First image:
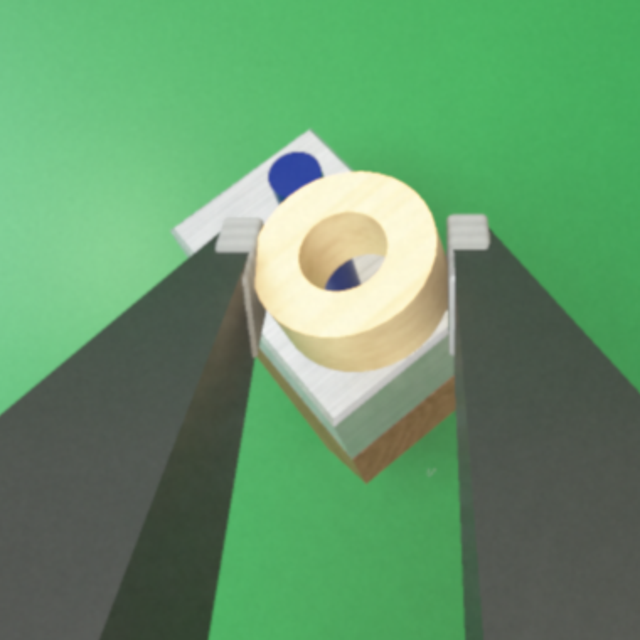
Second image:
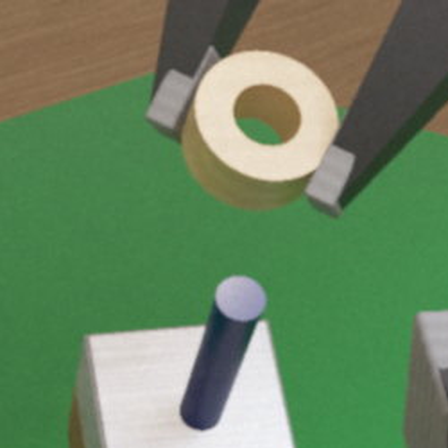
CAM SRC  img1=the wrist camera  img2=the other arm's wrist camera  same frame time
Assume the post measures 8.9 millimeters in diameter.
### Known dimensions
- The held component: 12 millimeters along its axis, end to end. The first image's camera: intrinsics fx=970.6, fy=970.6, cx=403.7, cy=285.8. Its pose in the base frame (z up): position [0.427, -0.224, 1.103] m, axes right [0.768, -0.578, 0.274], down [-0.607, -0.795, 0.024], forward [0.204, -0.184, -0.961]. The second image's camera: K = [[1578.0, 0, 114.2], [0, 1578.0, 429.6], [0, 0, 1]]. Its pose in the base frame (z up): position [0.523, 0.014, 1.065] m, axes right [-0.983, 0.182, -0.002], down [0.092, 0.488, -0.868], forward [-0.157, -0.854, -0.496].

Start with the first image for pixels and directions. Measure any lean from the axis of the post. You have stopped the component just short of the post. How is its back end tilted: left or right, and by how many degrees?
Left, 5°

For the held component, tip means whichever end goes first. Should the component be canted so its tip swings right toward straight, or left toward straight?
Left

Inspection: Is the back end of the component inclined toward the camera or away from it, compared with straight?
The back end is inclined 4° away from the camera.

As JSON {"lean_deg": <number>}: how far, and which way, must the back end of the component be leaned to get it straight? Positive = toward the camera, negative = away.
{"lean_deg": 4}

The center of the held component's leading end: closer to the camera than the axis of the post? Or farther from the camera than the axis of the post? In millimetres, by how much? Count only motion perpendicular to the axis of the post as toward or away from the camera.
Closer, 28 mm

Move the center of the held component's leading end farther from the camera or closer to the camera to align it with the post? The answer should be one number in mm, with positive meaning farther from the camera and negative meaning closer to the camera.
28

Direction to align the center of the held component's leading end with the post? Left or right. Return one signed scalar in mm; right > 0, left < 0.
-4

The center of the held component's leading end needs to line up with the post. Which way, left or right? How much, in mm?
Left, 4 mm
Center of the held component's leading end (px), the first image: (364, 291)
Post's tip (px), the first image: (294, 174)
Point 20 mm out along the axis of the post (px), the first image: (264, 97)
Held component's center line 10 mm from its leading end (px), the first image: (345, 256)
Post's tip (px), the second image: (240, 298)
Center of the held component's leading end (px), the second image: (250, 148)
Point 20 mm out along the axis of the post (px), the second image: (262, 237)
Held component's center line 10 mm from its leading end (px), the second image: (264, 119)
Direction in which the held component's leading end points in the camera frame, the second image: [-0.17, 0.33, 0.93]
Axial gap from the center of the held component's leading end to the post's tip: 6 mm
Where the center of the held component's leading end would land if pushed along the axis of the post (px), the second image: (244, 166)
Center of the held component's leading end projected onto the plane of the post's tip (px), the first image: (370, 308)

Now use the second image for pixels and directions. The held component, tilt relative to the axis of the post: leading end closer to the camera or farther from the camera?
Farther

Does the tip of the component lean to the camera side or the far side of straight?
It leans to the far side, by 4°.

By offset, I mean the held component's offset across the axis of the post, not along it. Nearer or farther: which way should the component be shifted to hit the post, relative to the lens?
Nearer

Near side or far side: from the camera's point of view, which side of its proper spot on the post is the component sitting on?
Far side
